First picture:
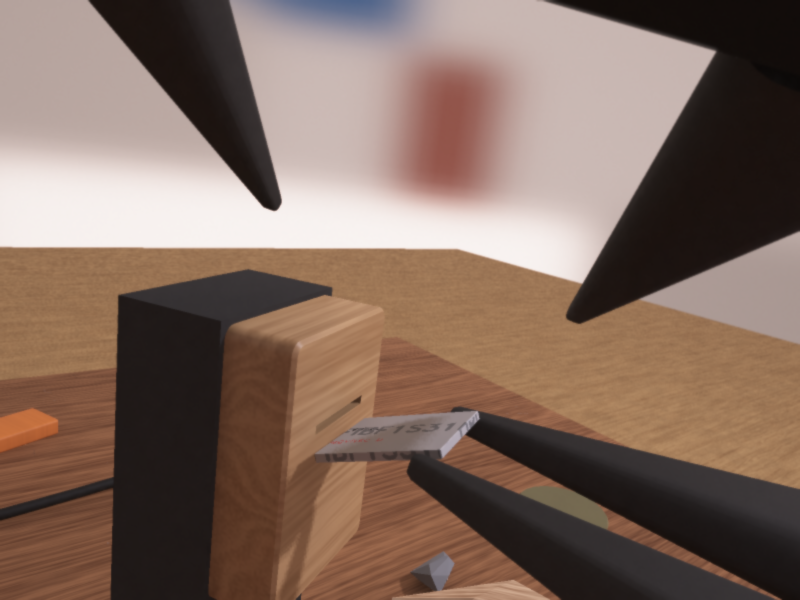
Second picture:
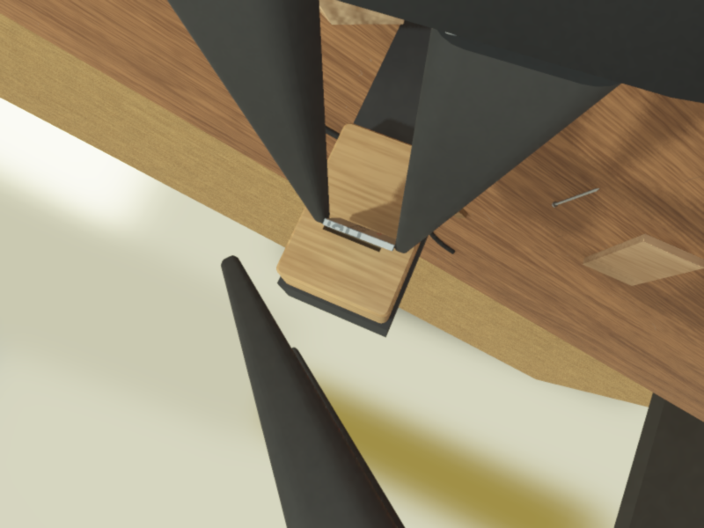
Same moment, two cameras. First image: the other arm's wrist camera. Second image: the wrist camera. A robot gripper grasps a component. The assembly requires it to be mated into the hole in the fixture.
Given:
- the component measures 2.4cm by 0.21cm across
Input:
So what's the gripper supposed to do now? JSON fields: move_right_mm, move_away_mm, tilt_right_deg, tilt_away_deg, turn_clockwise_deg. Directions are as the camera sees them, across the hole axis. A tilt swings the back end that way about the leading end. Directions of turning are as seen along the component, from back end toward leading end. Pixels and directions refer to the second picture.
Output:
{"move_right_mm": -6.4, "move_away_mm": -0.9, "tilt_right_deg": 7, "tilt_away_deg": 19, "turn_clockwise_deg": 1}
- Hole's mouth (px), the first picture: [339, 413]
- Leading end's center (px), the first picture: [341, 438]
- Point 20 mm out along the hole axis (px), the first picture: [412, 435]
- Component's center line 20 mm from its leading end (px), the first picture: [413, 435]
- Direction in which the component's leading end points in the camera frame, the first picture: [-0.88, 0.14, 0.45]
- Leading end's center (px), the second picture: [367, 231]
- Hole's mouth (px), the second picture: [351, 237]
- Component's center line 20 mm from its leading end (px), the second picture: [362, 233]
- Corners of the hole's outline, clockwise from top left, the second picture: [324, 223], [381, 246], [379, 252], [322, 229]
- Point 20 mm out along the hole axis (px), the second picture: [349, 221]
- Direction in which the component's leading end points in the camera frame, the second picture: [0.13, -0.10, 0.99]
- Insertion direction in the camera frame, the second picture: [0.04, 0.24, 0.97]
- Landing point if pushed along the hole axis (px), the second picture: [368, 234]
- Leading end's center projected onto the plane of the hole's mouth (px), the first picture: [328, 434]
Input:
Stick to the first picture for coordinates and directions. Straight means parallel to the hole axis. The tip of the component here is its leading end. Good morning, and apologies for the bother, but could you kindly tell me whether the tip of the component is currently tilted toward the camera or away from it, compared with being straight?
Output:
Away
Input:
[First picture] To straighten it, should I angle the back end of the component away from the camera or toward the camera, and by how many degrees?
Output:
Away from the camera, 12 degrees
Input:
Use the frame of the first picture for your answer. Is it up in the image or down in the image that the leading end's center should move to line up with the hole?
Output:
Up
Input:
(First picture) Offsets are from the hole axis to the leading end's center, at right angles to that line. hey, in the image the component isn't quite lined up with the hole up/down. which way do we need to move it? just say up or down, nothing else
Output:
up
